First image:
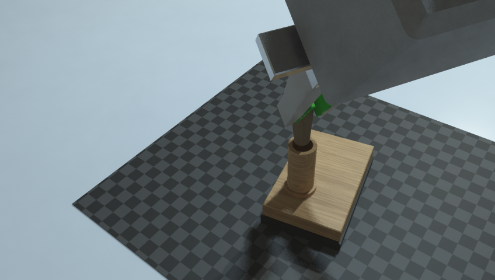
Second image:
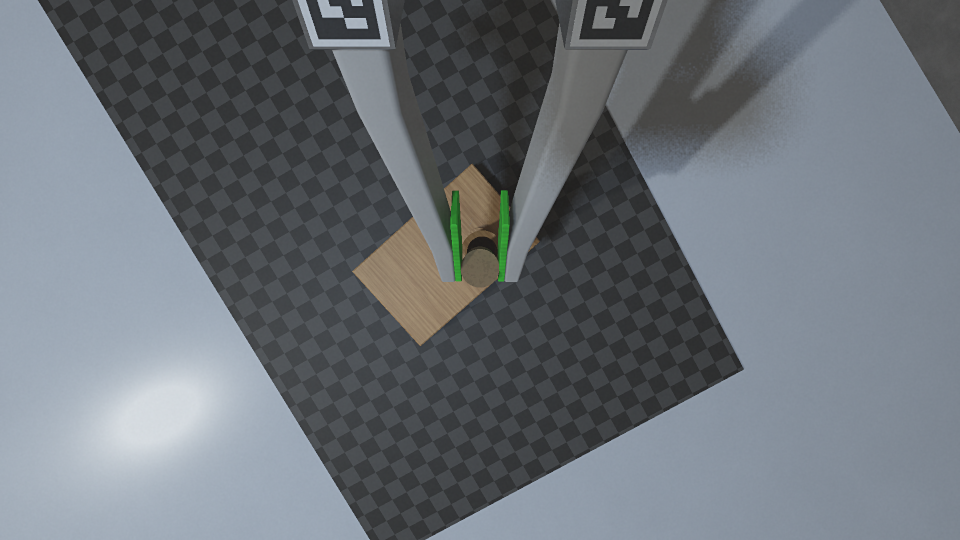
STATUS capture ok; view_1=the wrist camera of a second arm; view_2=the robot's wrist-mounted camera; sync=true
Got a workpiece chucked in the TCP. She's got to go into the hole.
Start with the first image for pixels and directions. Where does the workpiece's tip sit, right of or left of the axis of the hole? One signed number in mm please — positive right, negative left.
-0.7
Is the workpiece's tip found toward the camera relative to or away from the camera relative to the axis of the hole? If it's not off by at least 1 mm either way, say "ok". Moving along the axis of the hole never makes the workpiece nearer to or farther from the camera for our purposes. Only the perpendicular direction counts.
away
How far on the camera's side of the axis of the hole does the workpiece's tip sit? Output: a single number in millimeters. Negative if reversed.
-3.3
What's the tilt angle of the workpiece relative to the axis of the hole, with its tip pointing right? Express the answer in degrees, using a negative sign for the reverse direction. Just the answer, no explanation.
1.4
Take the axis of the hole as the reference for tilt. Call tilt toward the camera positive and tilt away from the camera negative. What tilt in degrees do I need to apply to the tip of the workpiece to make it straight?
-2.3°
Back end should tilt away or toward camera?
toward
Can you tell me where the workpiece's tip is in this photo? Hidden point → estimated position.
(301, 140)
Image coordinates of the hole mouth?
(302, 144)
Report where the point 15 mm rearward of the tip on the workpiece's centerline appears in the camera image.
(302, 123)
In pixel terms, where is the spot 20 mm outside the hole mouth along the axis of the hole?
(303, 122)
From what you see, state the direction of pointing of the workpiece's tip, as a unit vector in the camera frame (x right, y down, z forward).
[0.07, 0.76, 0.64]
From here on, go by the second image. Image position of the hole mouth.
(482, 251)
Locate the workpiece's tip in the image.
(479, 258)
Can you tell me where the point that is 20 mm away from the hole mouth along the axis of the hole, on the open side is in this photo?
(482, 253)
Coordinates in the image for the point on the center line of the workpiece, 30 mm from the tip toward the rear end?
(479, 265)
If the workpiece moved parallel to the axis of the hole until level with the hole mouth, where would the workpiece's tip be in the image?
(479, 258)
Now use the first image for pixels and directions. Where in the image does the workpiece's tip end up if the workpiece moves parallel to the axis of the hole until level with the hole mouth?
(301, 141)
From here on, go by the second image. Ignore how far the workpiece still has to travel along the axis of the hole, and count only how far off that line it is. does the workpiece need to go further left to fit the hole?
no
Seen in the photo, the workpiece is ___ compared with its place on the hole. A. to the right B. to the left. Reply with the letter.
B
